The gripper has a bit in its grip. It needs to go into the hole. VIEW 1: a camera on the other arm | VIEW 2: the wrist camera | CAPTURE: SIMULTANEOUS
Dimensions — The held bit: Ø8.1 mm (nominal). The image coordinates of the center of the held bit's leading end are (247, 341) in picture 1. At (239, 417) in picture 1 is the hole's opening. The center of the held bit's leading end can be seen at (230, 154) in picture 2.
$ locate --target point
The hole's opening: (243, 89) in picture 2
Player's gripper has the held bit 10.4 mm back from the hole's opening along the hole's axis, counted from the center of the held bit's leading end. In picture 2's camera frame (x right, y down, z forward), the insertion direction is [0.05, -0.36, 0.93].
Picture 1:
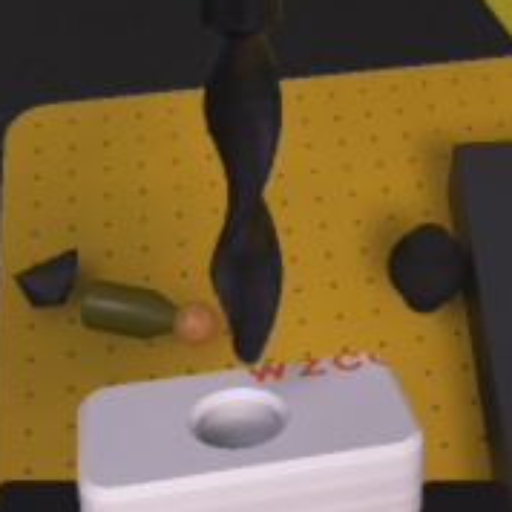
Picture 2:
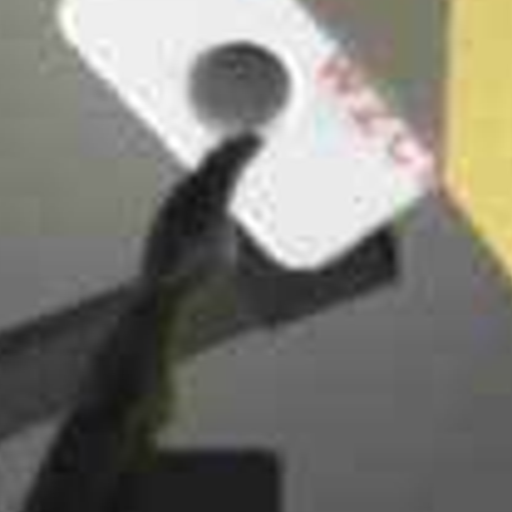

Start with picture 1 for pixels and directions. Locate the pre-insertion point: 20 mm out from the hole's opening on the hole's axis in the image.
(233, 263)

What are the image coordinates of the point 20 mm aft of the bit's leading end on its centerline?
(244, 189)

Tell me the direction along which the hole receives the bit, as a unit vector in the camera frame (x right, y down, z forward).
[-0.02, 0.94, 0.33]

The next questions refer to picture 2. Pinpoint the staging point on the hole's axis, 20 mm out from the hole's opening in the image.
(215, 193)

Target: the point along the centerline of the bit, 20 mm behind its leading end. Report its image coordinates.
(175, 285)

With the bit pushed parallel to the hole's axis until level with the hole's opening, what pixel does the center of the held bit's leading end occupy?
(244, 102)

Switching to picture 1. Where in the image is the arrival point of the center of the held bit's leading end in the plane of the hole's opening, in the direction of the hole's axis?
(249, 420)

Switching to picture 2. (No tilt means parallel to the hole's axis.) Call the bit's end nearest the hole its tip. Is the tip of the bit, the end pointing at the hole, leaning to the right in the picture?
Yes

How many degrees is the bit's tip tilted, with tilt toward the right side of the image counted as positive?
5°

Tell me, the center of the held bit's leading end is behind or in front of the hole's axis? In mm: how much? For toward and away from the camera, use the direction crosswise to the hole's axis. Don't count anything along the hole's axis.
1 mm behind

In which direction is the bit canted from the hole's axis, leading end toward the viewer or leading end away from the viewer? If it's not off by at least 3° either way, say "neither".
Toward

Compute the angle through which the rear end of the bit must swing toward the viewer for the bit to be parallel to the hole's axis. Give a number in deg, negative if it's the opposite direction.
6
